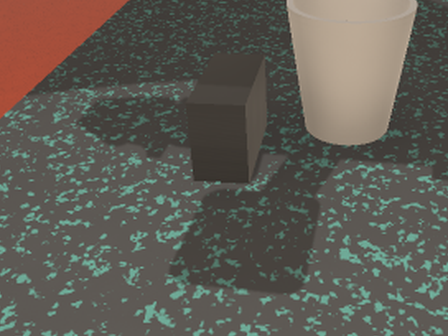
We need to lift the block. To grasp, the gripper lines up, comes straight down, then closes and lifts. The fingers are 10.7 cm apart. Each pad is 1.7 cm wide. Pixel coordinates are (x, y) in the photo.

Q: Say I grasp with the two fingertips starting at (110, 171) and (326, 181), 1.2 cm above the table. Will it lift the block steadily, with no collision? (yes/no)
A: no
